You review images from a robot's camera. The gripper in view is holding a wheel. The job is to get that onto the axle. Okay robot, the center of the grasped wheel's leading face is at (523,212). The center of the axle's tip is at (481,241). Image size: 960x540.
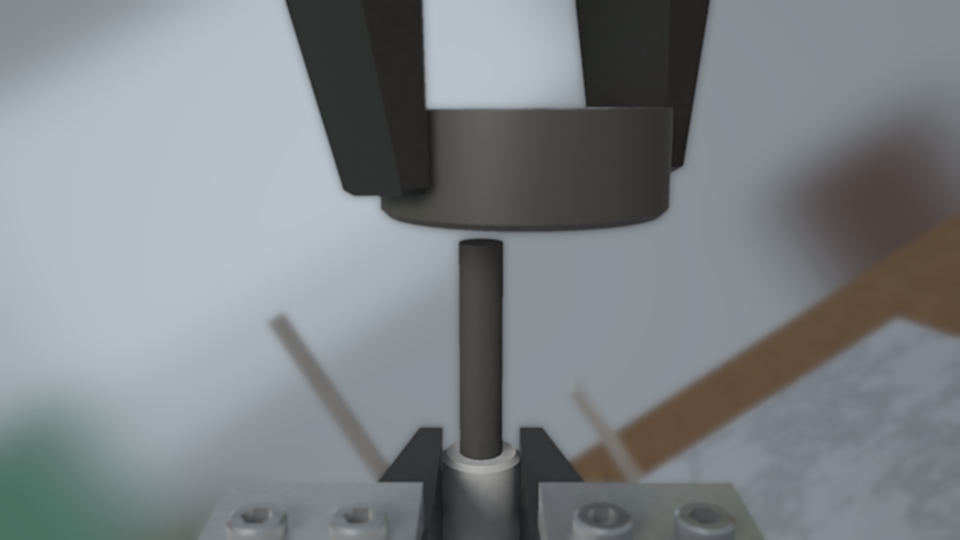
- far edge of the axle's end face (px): (481,237)
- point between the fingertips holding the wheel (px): (523,184)
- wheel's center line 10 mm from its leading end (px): (523,117)
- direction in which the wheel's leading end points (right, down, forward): [0.01, 0.98, 0.20]
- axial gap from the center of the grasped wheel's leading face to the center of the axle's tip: 3.8 mm
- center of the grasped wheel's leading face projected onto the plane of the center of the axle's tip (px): (523,247)

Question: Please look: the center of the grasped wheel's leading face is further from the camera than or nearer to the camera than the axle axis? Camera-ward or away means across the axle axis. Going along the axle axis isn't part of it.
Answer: nearer

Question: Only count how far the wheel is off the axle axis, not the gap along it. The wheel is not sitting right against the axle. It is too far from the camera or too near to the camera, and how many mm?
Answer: Too near to the camera, by 3.0 mm.

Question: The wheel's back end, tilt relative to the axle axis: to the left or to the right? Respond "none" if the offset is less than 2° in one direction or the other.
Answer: none

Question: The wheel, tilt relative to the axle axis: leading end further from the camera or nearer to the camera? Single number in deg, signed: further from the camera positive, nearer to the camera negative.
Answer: -1
